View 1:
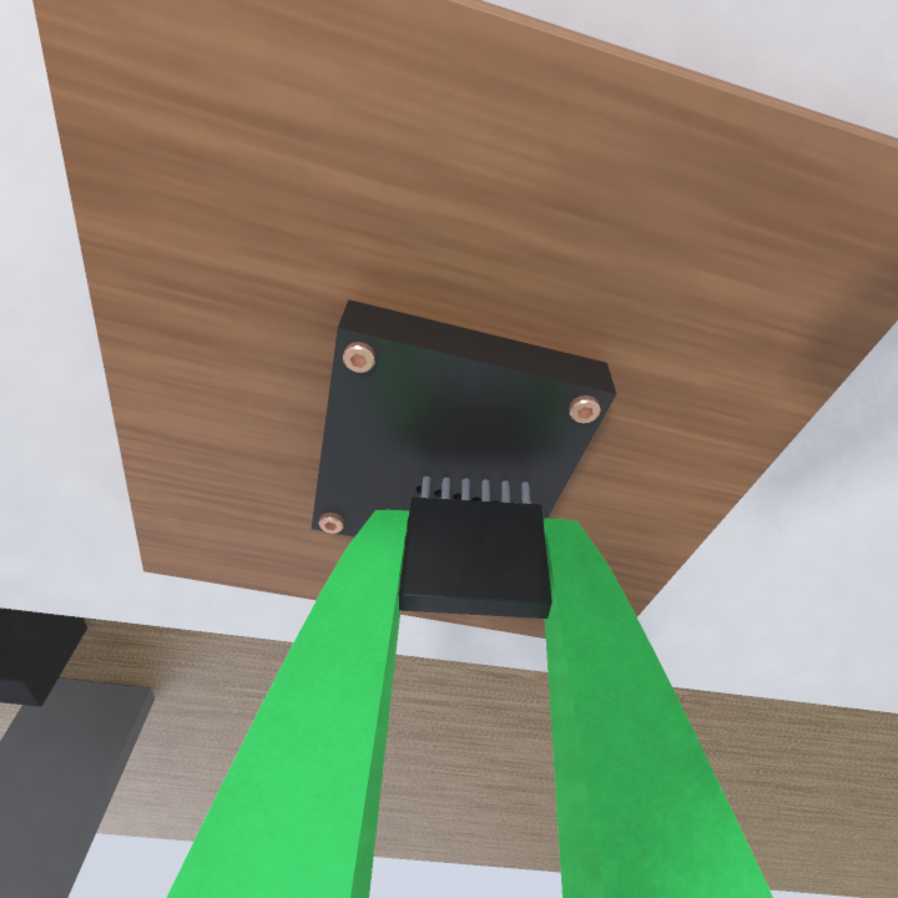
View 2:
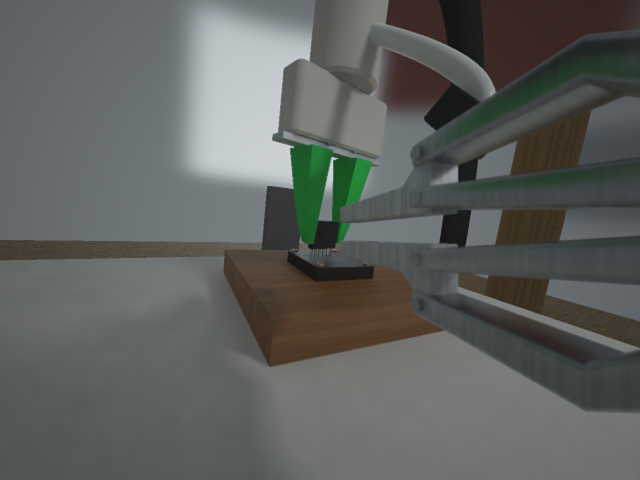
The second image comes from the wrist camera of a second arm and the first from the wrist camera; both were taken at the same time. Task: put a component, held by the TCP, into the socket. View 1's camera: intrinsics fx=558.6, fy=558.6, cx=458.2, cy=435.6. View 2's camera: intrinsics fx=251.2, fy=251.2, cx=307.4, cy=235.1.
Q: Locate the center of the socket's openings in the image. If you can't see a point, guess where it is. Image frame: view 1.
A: [467, 499]
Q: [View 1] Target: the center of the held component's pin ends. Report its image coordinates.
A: [476, 481]
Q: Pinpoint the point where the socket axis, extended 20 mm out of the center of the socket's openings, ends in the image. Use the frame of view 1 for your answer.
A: [466, 561]
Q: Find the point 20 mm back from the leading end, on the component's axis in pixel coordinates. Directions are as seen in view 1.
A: [475, 542]
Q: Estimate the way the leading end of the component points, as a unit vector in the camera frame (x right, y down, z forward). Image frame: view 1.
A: [0.03, -0.64, 0.77]
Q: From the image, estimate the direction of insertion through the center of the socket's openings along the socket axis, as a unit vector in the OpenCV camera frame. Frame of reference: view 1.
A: [0.03, -0.65, 0.76]
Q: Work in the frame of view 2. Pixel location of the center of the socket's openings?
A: [317, 255]
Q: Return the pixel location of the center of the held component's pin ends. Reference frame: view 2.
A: [320, 257]
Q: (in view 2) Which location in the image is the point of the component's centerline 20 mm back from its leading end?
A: [323, 237]
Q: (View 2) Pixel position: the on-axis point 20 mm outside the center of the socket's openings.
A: [319, 236]
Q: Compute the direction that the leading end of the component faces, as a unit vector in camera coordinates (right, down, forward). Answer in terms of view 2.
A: [-0.12, 0.98, 0.15]
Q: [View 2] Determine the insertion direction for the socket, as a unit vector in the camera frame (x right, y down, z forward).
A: [-0.11, 0.99, 0.13]
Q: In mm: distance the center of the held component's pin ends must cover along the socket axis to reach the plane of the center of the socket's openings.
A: 0 mm
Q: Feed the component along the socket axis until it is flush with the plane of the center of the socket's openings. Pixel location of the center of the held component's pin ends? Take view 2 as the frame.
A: [320, 257]
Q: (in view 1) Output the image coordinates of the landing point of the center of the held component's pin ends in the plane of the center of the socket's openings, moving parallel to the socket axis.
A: [476, 481]
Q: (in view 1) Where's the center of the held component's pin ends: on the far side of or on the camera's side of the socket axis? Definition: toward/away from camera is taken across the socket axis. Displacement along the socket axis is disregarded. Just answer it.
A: Camera's side
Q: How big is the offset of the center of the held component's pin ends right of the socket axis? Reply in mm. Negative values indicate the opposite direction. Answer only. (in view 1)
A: +2
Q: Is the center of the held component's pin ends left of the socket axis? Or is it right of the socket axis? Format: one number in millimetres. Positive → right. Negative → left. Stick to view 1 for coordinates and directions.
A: +2
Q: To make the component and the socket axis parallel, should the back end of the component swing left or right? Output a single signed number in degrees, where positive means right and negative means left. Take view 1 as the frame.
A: 0
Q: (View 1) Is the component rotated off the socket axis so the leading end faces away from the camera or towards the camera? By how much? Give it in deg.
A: 1 deg away
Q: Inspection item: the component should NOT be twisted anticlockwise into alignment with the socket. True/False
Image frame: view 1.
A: True
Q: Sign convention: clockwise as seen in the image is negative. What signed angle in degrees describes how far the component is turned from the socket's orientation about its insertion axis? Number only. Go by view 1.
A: 12
